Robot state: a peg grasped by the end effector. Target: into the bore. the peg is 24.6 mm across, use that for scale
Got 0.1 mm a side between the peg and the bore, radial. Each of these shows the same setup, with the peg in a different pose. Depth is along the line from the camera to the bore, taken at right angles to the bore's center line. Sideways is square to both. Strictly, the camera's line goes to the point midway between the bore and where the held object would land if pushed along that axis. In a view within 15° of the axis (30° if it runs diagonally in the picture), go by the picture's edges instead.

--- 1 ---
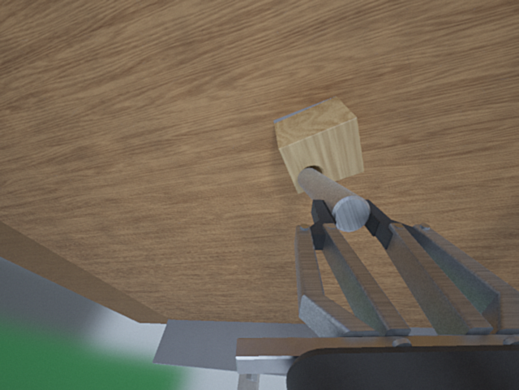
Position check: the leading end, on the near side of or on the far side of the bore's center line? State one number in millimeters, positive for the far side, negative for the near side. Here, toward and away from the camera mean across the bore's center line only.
-3.0
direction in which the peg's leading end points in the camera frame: [-0.03, -0.29, 0.96]

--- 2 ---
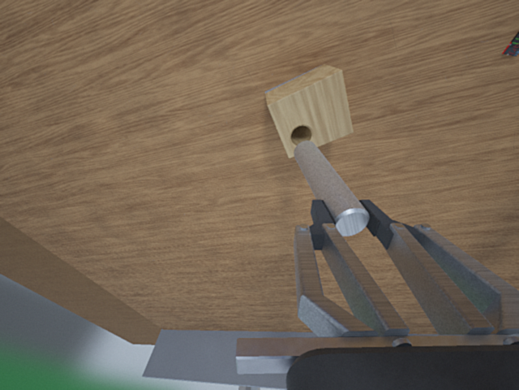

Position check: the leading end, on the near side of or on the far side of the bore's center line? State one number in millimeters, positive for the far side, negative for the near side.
2.9
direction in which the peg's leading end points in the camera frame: [-0.10, -0.60, 0.80]

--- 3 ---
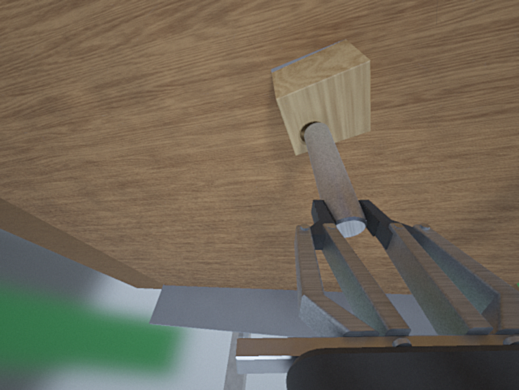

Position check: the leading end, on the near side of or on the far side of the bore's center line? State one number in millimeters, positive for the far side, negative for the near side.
-3.7
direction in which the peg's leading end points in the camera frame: [-0.01, -0.76, 0.64]

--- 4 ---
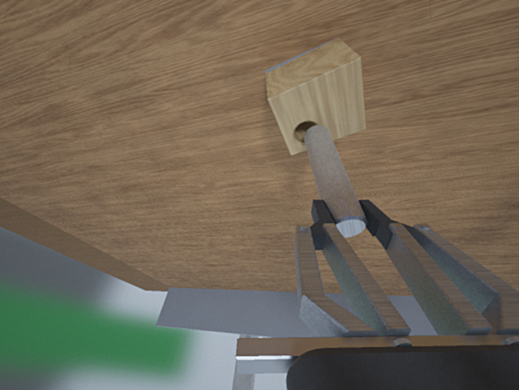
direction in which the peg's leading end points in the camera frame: [-0.01, -0.74, 0.67]
